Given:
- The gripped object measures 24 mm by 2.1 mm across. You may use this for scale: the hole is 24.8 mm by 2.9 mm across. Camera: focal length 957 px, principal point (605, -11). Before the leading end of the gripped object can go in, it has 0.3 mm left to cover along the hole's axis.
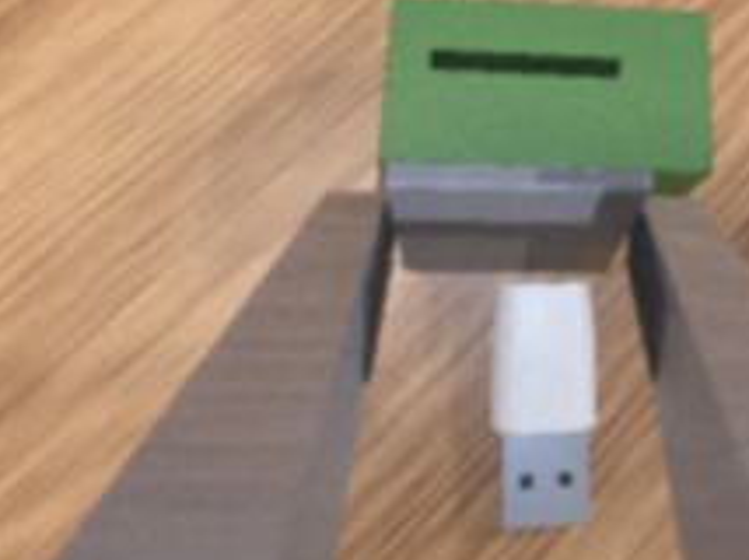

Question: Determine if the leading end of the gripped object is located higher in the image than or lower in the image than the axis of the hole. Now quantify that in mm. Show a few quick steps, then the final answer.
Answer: Leading end at (506, 264), hole at (525, 63)
Gap along the axis ≈ 0.3 mm
Pushed straight in, it lands at (506, 264)
Its miss has a component of 201.1 px down in the image
Scale that way ≈ 8.0 px/mm
Offset = 201.1 / 8.0 = 25.1 mm
=> lower, 25.1 mm
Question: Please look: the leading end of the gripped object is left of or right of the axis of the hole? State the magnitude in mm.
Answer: left, 1.6 mm
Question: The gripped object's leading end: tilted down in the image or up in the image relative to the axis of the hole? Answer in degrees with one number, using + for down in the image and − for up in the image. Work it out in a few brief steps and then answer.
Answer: Leading end at (506, 264)
30 mm back along its center line: (519, 183)
If it were straight, that would be at (517, 235)
The difference has a component of 52.3 px up in the image
At about 11.08 px/mm, that's 52.3 / 11.08 = 4.7 mm
Its rear end leans asin(4.7 / 30) = 9° that way, so its leading end points down in the image
=> +9
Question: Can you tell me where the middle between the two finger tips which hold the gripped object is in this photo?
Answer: (513, 226)
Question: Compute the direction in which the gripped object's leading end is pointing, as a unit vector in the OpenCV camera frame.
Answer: [-0.13, 0.50, 0.86]
